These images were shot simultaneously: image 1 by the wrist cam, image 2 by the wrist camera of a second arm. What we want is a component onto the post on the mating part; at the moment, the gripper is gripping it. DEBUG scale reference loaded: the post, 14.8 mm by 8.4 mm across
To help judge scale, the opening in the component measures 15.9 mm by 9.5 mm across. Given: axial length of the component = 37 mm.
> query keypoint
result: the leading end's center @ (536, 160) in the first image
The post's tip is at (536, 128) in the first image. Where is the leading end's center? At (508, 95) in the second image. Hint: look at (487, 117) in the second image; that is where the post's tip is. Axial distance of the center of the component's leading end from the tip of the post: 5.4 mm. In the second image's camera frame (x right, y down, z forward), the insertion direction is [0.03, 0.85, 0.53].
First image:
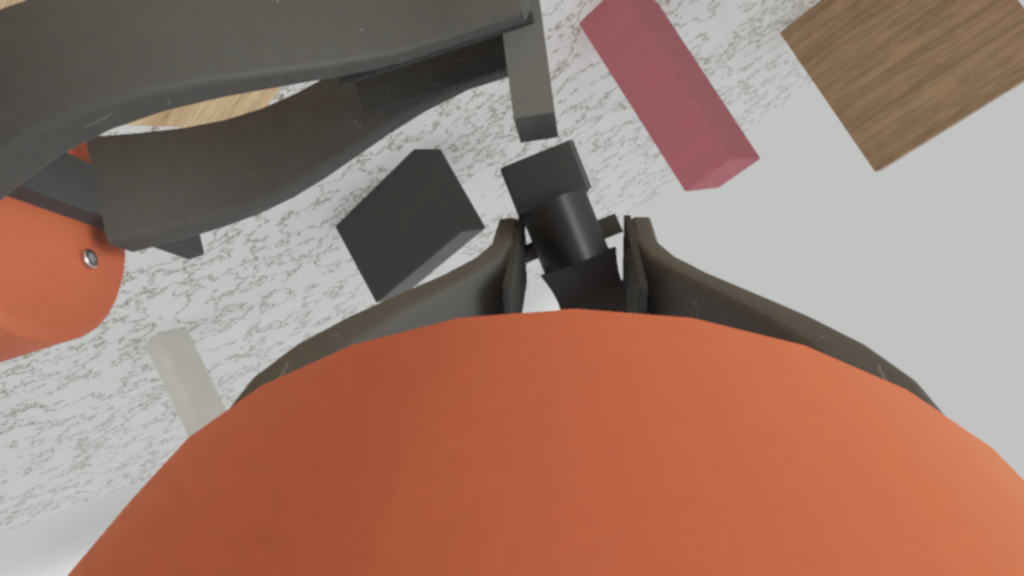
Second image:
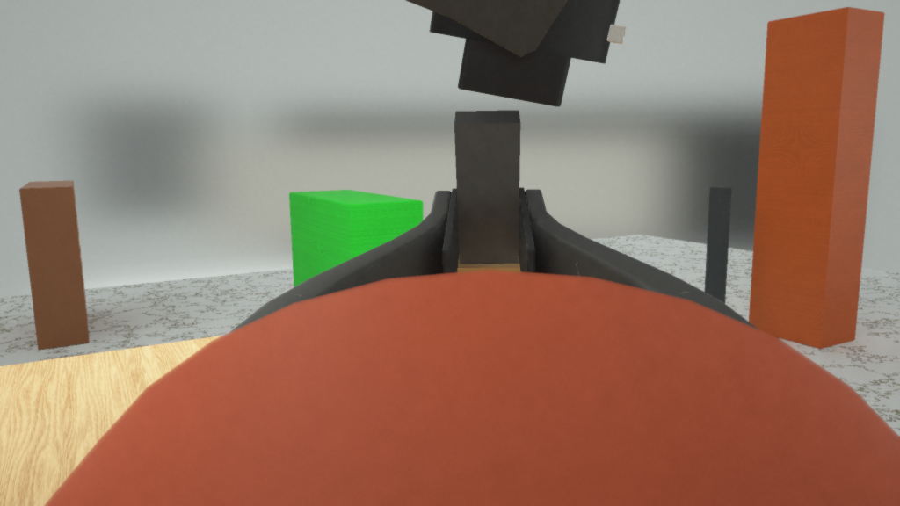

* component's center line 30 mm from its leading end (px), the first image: (587, 290)
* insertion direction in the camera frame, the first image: [-0.12, -0.98, 0.15]
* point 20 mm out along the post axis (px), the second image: (486, 26)
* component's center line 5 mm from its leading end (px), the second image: (512, 72)
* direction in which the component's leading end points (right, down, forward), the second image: [-0.17, 0.94, 0.31]
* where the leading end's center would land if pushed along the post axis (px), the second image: (508, 118)
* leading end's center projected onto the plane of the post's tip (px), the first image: (532, 136)
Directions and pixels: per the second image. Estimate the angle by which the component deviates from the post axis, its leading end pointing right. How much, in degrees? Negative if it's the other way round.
-11
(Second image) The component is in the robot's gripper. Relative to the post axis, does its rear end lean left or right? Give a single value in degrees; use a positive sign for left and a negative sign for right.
-11
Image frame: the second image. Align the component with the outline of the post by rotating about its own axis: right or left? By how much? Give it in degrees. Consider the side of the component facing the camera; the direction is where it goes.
right, 2°
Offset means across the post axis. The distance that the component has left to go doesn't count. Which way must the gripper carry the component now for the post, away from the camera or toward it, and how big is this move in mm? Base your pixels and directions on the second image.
Away from the camera, 1.1 mm.
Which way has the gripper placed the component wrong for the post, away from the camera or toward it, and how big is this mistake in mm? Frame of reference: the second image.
Toward the camera, 1.1 mm.
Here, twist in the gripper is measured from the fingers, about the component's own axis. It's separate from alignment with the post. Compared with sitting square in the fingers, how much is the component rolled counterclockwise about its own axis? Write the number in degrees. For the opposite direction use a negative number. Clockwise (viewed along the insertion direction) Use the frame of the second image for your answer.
-3
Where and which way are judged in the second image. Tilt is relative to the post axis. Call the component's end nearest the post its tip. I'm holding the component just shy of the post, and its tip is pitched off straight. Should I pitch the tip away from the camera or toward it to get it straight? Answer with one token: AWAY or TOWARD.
AWAY
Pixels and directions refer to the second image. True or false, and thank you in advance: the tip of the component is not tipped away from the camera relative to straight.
True
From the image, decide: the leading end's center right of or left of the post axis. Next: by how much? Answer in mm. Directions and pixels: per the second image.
right, 4.7 mm
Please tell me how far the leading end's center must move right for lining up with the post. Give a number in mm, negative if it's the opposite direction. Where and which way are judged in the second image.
-4.7
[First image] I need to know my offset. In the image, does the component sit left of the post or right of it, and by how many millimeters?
Left of it, 1.1 mm
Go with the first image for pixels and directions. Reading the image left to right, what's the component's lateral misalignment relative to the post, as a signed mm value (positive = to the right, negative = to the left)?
-1.1 mm
